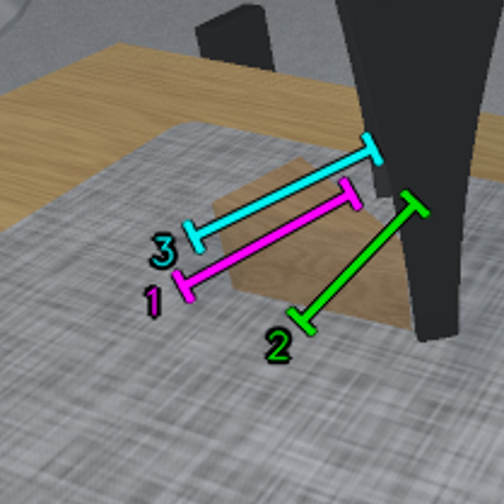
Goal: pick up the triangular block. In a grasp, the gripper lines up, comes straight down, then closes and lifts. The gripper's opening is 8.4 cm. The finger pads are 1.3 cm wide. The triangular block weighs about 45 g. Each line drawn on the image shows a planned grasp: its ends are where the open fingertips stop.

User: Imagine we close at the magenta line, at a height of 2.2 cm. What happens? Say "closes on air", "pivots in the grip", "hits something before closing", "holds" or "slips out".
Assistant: holds
